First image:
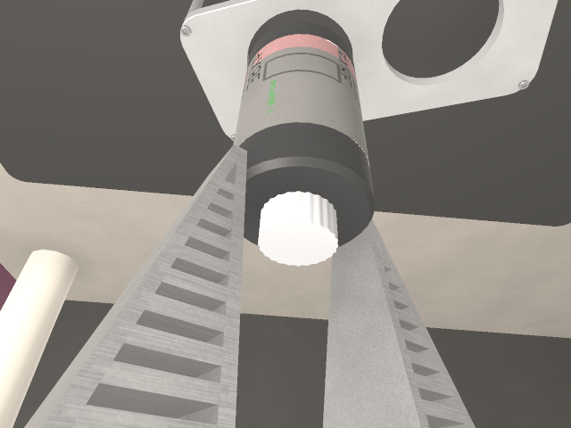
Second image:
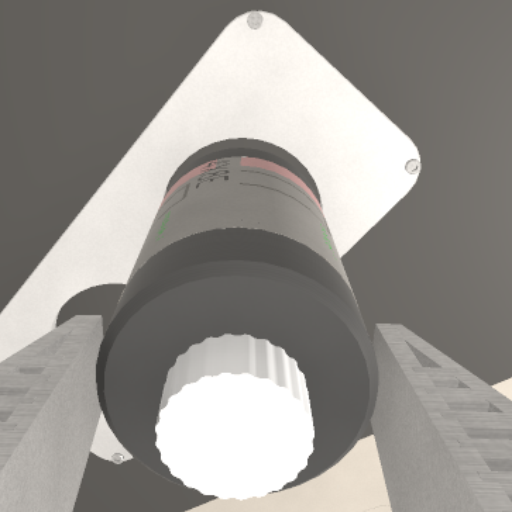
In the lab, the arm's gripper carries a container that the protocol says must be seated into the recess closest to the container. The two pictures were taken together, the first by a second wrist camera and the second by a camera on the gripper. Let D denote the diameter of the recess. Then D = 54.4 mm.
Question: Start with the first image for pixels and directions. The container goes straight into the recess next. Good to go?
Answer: Yes. It's lined up and straight, so guide it straight in.
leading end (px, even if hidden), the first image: (300, 73)
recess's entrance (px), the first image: (299, 65)
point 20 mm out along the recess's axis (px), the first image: (299, 87)
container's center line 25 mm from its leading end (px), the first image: (300, 103)
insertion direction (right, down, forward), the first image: [0.03, -0.78, 0.62]
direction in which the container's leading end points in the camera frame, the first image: [0.03, -0.78, 0.62]
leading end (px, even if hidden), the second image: (240, 227)
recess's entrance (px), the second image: (241, 218)
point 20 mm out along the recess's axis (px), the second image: (240, 240)
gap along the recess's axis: 7.9 mm
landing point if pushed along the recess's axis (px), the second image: (240, 219)
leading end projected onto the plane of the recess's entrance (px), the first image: (300, 65)
